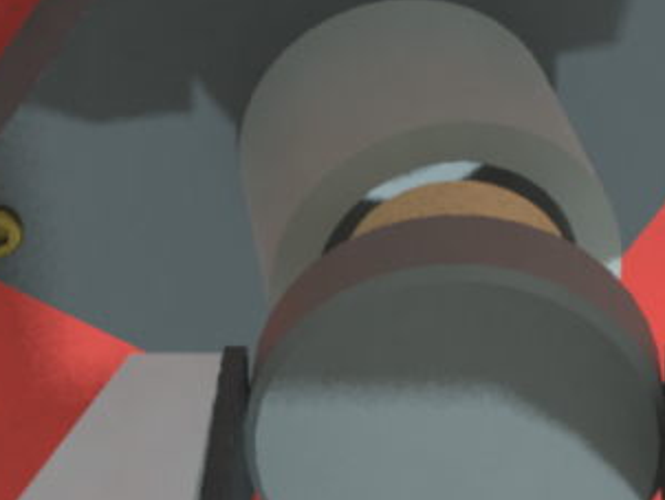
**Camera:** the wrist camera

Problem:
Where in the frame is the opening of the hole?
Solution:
[447, 280]

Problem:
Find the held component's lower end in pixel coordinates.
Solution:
[456, 280]

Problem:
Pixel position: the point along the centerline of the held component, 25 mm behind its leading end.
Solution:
[457, 448]

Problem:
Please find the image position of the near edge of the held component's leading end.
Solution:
[423, 184]

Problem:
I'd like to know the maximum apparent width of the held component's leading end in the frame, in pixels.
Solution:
233 px

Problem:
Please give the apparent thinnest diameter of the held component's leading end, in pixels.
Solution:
195 px

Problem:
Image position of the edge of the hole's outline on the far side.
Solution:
[484, 382]

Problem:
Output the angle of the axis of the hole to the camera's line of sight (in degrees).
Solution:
35 degrees

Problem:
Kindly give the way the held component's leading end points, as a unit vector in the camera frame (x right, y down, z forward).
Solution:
[0.00, -0.42, 0.91]

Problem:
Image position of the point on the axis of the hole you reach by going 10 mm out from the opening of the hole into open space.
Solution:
[468, 339]

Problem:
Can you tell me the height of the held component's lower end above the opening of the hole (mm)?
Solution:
2.3 mm

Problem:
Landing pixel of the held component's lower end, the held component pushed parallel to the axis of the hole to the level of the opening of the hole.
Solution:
[452, 267]

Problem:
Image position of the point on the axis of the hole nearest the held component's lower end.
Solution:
[452, 293]

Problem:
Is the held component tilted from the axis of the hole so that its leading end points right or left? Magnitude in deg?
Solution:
right, 11 degrees

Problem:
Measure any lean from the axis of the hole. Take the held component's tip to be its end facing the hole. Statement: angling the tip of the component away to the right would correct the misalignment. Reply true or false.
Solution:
false

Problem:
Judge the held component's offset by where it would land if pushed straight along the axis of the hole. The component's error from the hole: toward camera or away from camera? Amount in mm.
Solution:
Toward camera, 1.2 mm.

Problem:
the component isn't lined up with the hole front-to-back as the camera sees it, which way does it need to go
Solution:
back, away from the camera
